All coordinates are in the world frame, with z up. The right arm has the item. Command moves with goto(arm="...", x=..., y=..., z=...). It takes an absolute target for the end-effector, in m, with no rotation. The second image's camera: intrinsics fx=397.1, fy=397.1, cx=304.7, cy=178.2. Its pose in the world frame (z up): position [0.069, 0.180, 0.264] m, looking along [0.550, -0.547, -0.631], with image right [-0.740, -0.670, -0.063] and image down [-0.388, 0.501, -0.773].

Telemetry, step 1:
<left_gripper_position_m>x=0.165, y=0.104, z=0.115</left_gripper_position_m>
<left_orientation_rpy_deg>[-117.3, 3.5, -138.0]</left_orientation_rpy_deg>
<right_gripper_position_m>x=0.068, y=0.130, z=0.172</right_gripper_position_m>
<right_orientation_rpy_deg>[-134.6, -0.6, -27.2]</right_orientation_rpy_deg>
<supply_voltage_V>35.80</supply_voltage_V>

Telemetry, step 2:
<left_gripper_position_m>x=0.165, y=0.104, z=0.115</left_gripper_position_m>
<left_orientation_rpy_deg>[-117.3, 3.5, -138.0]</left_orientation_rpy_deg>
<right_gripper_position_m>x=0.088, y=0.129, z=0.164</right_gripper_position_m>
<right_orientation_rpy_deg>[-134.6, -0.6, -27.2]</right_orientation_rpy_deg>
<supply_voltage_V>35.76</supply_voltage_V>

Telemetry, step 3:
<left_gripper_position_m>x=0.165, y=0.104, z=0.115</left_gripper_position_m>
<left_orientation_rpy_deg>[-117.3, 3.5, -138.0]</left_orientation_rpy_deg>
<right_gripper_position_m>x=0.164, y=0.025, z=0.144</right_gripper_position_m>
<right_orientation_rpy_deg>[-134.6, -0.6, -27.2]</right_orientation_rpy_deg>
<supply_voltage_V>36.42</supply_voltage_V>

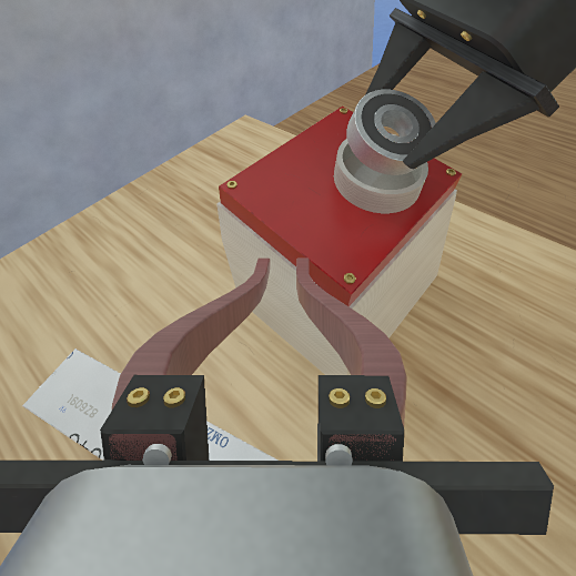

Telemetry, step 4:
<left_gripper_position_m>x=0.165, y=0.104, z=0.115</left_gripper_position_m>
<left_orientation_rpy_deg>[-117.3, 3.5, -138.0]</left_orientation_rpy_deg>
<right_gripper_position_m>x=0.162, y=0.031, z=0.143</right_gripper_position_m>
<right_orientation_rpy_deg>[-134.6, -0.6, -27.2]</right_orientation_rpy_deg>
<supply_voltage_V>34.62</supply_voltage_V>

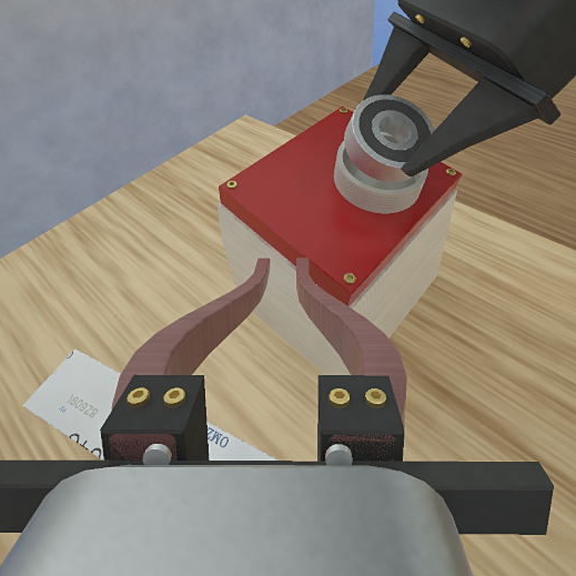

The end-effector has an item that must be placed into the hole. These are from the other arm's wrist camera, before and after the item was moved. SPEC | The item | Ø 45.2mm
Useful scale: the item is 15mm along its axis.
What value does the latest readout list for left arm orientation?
[-117.3, 3.5, -138.0]
